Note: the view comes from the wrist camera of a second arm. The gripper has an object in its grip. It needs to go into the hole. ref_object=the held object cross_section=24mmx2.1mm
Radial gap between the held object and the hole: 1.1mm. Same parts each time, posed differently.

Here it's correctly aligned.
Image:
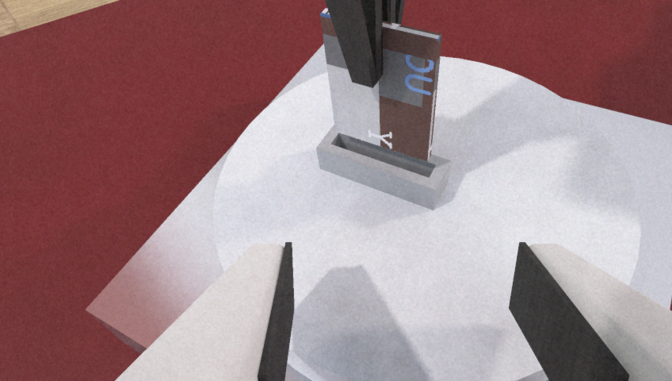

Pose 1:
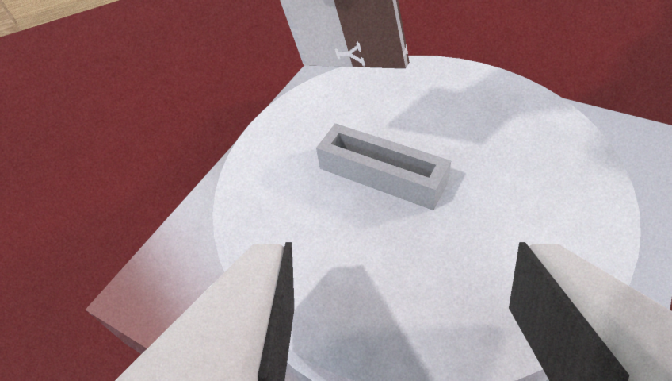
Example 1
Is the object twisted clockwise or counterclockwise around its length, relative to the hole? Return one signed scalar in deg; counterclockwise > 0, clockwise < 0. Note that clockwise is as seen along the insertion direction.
+3
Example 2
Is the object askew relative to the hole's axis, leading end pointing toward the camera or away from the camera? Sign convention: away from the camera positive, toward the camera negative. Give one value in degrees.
-6
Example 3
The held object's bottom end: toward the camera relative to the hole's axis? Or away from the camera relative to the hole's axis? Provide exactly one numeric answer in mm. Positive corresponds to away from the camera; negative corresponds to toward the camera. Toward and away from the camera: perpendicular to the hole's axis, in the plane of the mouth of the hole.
+3.1
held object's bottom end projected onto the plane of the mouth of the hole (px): [360, 146]
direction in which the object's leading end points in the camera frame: [0.27, 0.68, 0.69]

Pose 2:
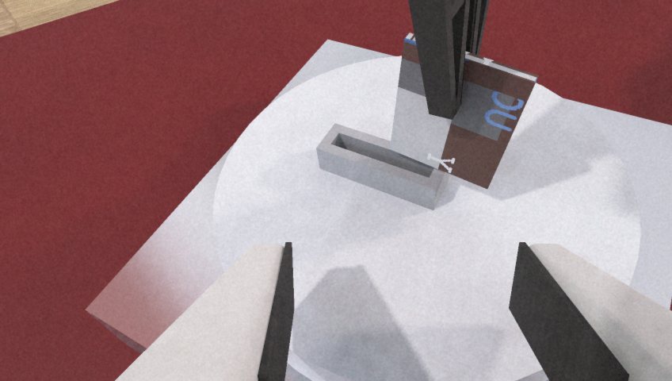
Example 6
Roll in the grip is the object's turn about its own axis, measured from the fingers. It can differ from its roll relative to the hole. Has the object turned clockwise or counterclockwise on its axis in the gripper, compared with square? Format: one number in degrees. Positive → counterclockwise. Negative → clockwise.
0
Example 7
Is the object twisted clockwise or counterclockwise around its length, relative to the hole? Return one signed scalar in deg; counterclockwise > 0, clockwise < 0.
0
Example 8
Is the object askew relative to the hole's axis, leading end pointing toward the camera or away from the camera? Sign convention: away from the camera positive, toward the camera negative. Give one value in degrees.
+4
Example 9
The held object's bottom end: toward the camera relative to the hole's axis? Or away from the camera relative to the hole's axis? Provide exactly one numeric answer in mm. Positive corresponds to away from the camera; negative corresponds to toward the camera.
-4.5
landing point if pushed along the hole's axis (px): [438, 170]
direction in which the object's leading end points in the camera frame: [0.01, 0.56, 0.83]

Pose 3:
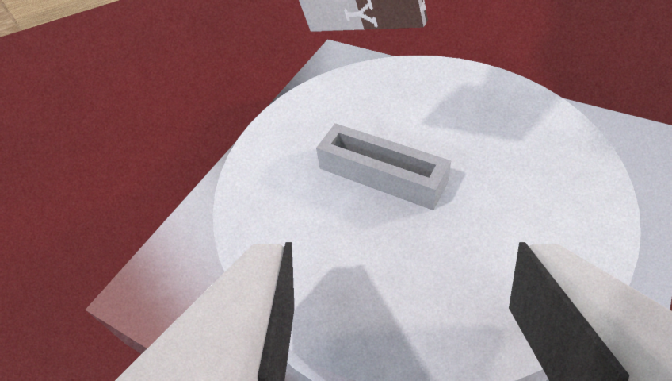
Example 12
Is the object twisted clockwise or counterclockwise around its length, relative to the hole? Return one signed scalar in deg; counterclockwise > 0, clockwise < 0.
+2
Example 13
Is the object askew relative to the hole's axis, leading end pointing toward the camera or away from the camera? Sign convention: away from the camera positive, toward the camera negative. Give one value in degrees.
-6
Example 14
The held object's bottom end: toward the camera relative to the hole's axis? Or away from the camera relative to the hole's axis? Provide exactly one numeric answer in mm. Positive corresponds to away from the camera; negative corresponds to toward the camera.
-0.2
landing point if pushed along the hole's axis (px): [371, 155]
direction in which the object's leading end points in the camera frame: [0.31, 0.68, 0.67]

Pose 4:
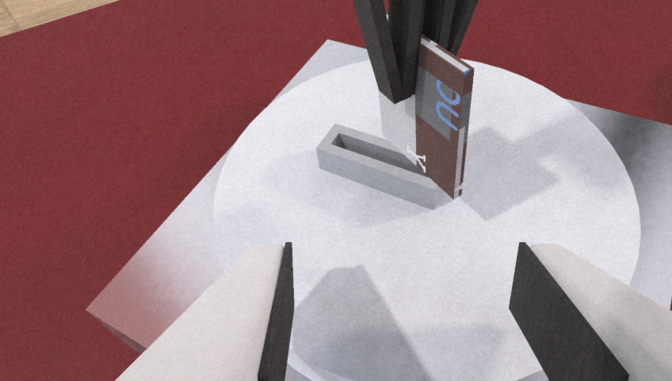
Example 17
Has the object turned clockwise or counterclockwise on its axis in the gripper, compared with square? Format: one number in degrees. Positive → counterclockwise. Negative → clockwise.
0
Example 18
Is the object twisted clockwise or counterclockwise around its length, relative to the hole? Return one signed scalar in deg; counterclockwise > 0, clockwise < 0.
-28
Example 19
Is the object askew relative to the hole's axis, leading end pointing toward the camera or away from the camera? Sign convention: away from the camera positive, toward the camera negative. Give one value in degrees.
+1
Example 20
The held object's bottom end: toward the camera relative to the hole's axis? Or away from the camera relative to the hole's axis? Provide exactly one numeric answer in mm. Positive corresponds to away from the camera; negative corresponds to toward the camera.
-9.3
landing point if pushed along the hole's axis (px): [418, 184]
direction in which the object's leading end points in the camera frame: [0.14, 0.61, 0.78]
